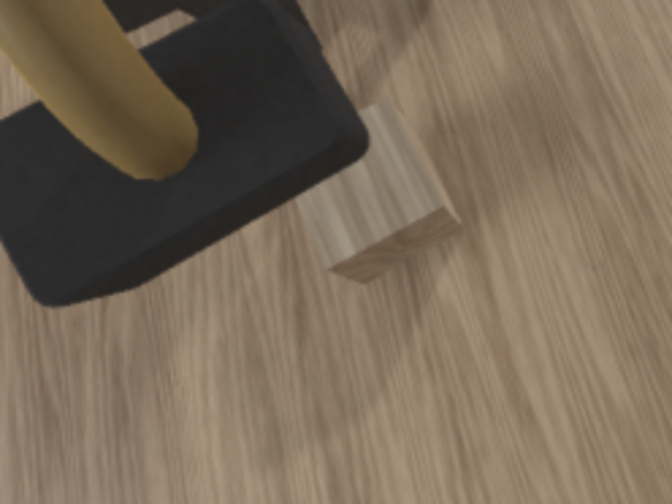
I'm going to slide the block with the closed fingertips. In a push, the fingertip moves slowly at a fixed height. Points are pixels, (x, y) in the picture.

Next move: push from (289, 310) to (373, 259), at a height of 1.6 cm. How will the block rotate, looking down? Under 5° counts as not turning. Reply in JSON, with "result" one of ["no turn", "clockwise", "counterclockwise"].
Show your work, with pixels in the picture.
In the picture, it goes mostly right.
The center of mass is at (376, 193).
The push's line passes below the center of mass.
Pushing right, below the center of mass, turns it counterclockwise.
Answer: {"result": "counterclockwise"}
